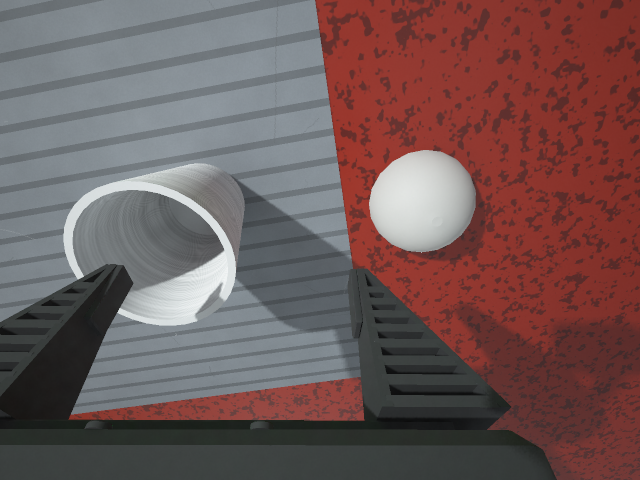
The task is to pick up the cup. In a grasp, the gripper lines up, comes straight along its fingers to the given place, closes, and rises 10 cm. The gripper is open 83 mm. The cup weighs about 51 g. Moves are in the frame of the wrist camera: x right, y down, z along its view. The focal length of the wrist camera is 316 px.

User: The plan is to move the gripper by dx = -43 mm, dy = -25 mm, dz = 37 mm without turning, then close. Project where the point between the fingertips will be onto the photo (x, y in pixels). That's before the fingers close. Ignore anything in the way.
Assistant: [171, 216]

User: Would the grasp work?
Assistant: Yes.
